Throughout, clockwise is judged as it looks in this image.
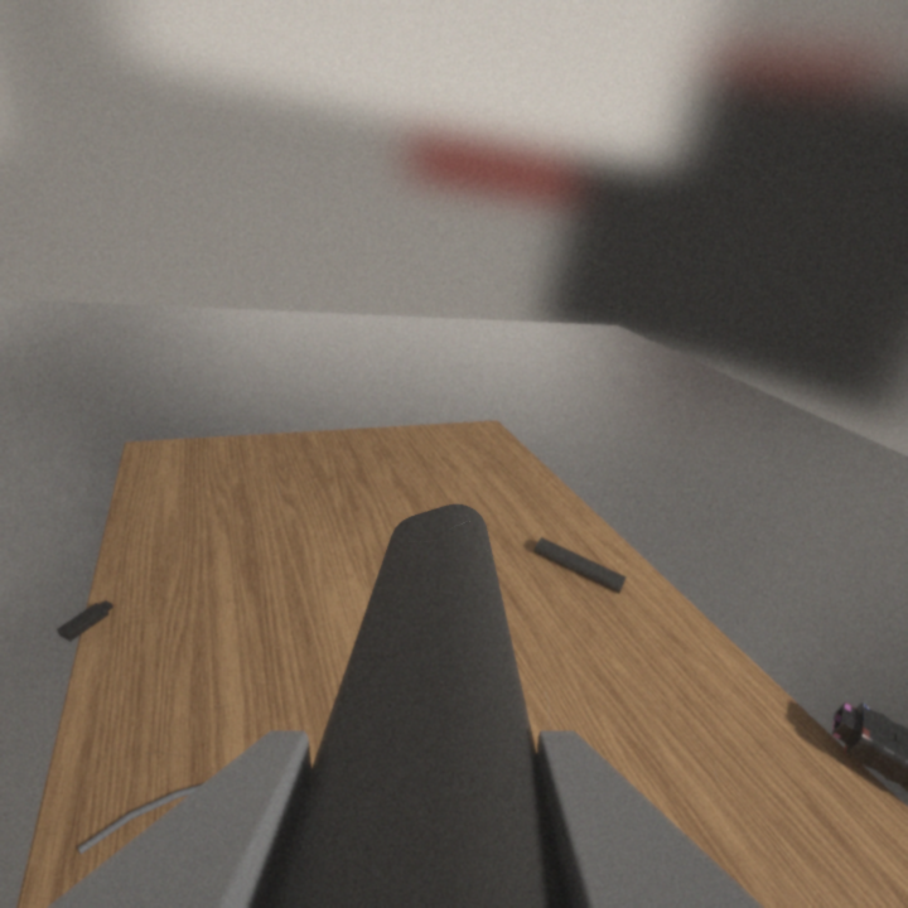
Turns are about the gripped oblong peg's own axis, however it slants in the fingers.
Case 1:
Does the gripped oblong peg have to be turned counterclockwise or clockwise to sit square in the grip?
Clockwise
